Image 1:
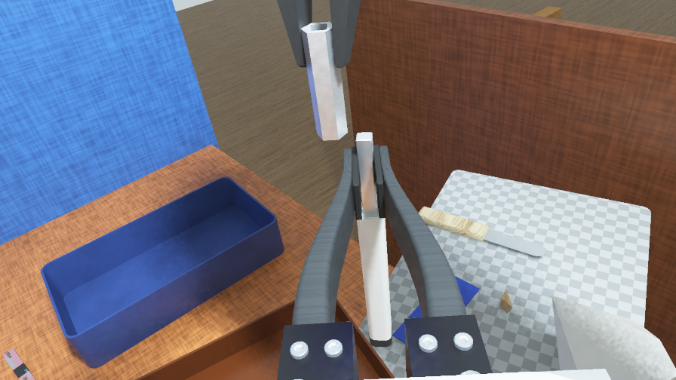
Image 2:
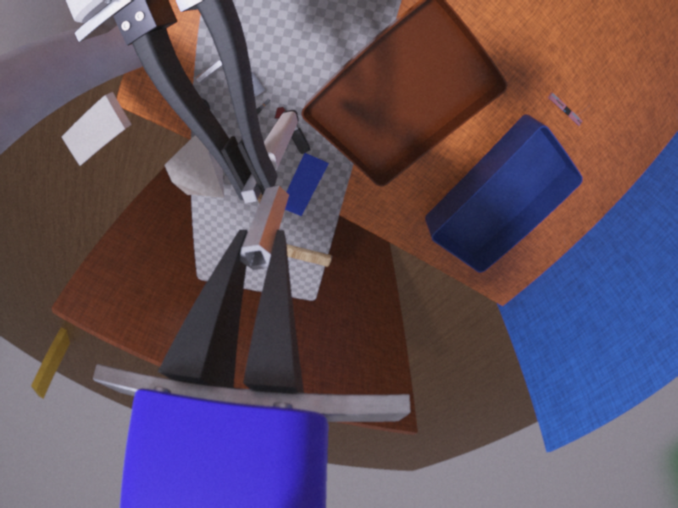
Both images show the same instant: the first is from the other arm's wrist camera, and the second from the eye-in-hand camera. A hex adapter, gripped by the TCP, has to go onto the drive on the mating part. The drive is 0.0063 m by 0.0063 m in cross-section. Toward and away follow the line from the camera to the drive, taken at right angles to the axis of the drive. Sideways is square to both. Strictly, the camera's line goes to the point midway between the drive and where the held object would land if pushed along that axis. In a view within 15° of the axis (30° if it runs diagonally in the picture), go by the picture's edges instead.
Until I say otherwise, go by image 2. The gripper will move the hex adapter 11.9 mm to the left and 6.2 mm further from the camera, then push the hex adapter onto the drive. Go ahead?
Yes. It's already straight, so go ahead.
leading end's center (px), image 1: (332, 133)
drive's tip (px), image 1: (364, 135)
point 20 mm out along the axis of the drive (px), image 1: (360, 90)
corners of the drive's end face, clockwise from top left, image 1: (357, 132), (371, 132), (370, 139), (356, 139)
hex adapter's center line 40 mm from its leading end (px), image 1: (319, 37)
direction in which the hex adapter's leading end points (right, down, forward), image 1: [0.11, 0.79, 0.60]
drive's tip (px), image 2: (248, 197)
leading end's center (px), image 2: (276, 196)
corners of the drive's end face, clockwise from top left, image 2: (241, 193), (252, 191), (255, 201), (245, 203)
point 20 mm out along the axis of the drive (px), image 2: (237, 221)
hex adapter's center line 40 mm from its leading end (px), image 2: (257, 251)
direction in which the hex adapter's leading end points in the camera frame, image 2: [0.02, -0.65, 0.76]
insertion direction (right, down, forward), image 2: [0.02, -0.65, 0.76]
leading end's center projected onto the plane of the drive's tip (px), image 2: (276, 196)
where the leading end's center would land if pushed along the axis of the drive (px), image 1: (332, 134)
